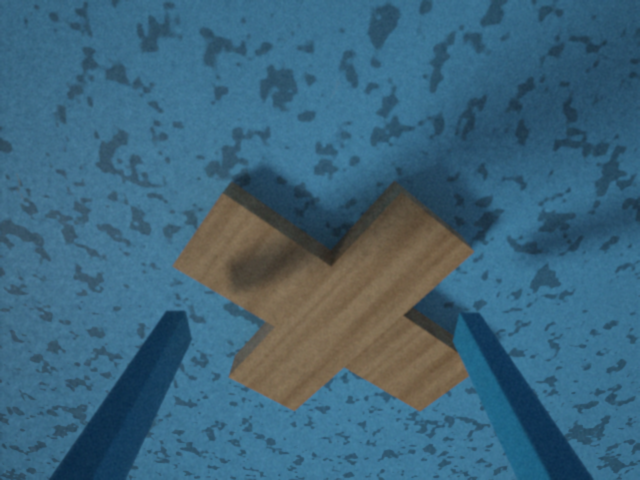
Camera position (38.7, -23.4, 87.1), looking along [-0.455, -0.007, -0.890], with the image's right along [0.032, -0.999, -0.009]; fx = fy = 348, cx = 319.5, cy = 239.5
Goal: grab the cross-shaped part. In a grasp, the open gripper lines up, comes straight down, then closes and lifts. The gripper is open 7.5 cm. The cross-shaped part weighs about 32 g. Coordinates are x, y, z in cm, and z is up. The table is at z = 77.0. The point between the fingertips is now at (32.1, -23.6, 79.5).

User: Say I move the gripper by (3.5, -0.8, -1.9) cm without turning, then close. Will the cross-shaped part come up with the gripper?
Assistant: No.

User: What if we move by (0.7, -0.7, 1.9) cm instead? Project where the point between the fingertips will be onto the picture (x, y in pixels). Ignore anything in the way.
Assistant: (355, 360)
